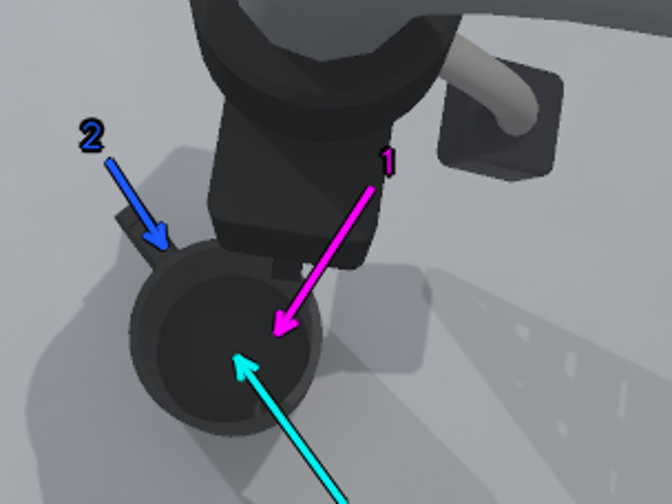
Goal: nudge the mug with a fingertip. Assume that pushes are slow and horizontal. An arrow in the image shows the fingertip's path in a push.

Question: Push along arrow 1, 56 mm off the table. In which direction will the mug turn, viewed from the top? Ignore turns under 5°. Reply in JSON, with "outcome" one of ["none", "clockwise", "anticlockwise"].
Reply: {"outcome": "clockwise"}
